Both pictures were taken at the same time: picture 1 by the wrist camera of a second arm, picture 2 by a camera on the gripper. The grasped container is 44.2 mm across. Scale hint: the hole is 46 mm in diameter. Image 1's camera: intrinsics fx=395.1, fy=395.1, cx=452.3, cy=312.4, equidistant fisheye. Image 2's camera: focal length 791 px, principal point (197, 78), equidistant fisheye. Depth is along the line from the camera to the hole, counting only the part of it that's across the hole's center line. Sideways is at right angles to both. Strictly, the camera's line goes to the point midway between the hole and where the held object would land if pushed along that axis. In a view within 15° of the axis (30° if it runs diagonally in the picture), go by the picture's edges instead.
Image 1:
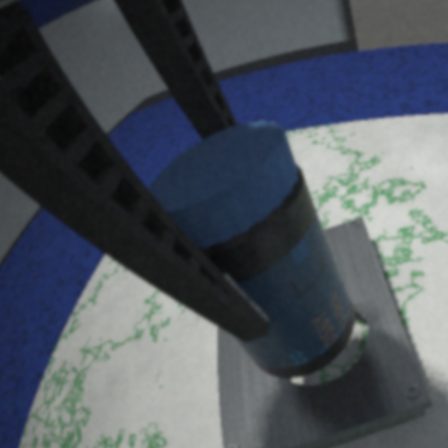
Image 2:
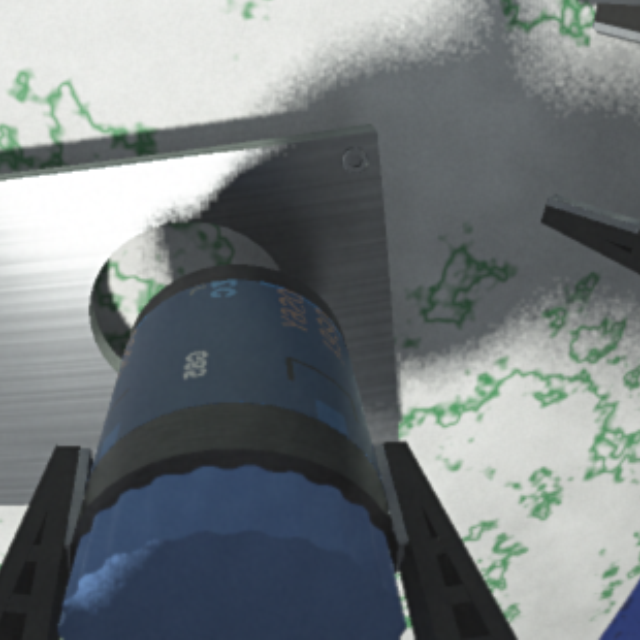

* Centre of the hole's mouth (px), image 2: (190, 316)
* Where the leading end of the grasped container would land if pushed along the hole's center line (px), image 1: (318, 356)
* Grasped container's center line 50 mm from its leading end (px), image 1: (246, 232)
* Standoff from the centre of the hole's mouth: 20.3 mm
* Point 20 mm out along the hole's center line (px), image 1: (301, 310)
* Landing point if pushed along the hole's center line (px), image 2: (233, 316)
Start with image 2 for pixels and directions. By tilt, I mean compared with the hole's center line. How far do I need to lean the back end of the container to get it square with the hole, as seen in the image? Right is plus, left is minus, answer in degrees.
2°
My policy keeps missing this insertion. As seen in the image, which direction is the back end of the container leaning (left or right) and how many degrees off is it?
Left, 2 degrees
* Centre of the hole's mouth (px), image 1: (317, 337)
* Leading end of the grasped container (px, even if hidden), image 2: (236, 360)
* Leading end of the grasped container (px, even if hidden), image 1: (301, 330)
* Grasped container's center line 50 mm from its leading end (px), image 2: (234, 520)
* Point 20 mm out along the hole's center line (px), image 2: (187, 359)
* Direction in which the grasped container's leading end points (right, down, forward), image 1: [0.06, 0.61, 0.79]
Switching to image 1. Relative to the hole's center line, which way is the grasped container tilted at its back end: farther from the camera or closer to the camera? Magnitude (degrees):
Farther, 1 deg
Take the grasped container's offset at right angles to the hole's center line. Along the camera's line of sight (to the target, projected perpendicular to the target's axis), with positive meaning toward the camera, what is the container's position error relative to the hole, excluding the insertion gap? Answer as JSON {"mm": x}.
{"mm": 9.0}
